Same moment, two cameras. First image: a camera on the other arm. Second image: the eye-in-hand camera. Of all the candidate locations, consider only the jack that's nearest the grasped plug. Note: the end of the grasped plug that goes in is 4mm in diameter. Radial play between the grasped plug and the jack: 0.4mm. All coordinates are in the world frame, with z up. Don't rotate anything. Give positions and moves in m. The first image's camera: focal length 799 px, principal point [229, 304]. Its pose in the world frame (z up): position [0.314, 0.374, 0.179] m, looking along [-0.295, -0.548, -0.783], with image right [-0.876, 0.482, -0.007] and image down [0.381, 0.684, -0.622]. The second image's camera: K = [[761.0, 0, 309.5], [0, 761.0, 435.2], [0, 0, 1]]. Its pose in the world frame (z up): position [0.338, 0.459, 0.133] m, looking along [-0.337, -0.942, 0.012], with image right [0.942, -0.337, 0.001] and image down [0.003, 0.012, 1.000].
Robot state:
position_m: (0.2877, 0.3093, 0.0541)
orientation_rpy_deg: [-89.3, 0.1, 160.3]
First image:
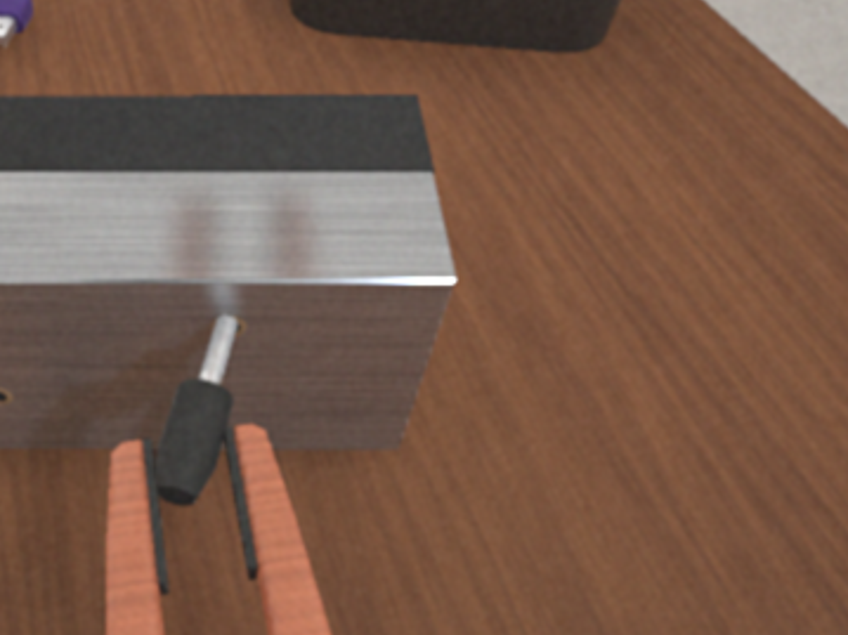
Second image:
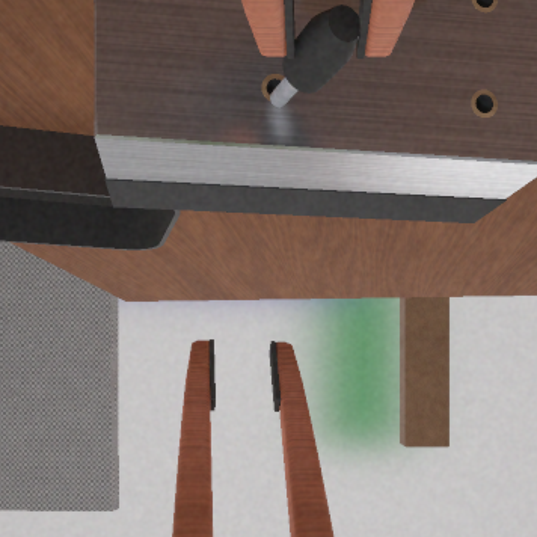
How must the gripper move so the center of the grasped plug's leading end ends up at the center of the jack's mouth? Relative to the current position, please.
(-0.0004, -0.0003, -0.0029)
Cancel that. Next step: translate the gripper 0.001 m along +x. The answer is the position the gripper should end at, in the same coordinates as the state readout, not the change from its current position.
(0.2887, 0.3093, 0.0541)
